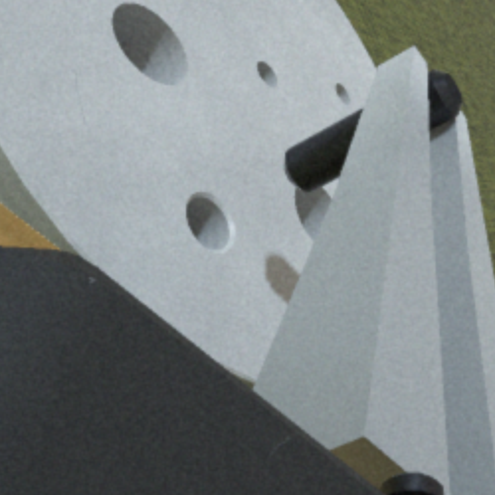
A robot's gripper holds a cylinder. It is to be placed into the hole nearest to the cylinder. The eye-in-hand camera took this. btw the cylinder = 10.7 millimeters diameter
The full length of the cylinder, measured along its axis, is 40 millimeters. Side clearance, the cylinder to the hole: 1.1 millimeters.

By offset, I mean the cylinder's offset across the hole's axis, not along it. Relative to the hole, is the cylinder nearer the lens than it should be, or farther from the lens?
Farther
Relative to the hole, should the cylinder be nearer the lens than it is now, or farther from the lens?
Nearer
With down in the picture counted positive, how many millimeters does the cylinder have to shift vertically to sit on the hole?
0.8 mm
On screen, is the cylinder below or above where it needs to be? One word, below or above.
above
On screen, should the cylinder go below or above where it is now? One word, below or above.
below
